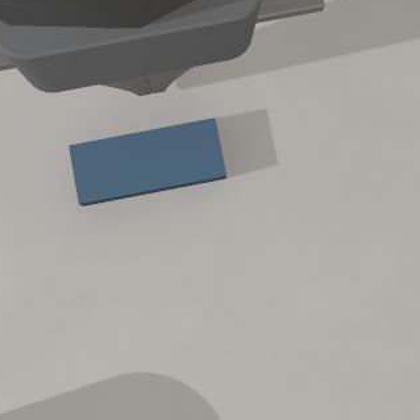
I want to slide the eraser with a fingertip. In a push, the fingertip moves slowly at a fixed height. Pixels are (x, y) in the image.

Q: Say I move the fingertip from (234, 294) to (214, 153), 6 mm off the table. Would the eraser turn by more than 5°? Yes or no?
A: Yes
